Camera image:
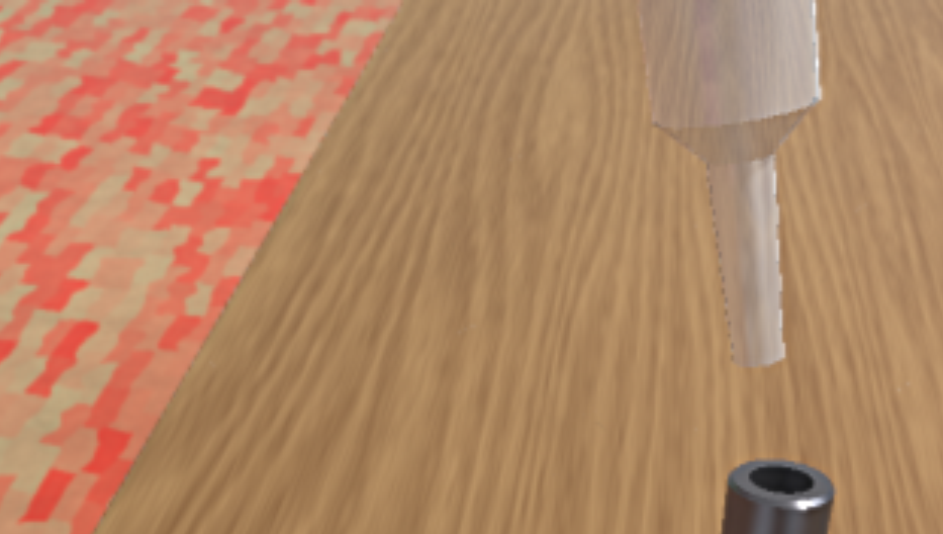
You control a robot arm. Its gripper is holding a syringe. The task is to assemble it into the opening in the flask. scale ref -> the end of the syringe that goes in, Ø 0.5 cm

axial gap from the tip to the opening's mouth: 0.010 m
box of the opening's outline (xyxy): [748, 465, 814, 493]
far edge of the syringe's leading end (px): (759, 350)
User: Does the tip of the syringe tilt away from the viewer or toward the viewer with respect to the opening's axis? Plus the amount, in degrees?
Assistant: 0°
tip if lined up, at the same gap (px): (798, 363)
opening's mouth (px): (781, 479)
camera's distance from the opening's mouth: 10.1 cm
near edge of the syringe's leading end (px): (756, 366)
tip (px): (758, 358)
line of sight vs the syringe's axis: 73°
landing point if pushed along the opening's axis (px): (743, 474)
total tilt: 12°
